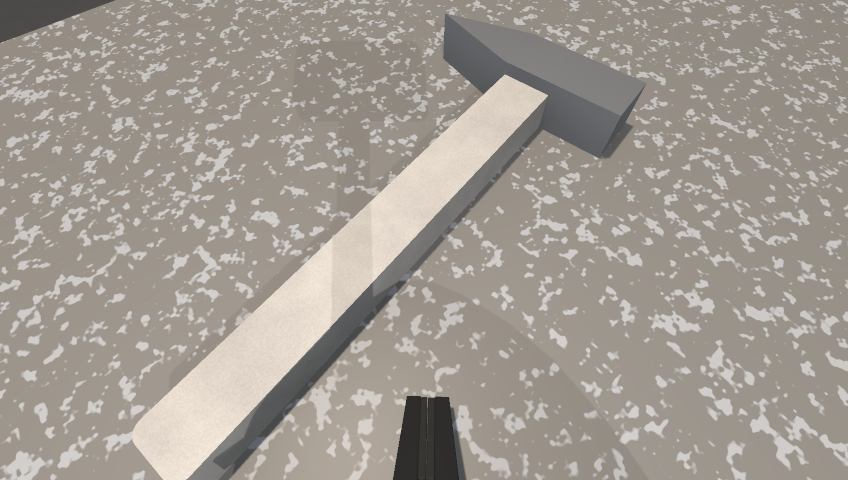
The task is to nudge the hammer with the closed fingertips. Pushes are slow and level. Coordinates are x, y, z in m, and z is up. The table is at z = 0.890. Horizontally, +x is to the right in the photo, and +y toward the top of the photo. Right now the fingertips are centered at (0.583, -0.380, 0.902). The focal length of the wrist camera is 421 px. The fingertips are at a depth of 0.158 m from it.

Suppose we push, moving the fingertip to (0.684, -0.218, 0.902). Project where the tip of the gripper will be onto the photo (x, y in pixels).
(603, 107)

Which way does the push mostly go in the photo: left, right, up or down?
up

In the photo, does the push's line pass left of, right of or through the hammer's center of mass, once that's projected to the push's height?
Right of it

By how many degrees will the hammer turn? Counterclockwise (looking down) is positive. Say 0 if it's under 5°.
24
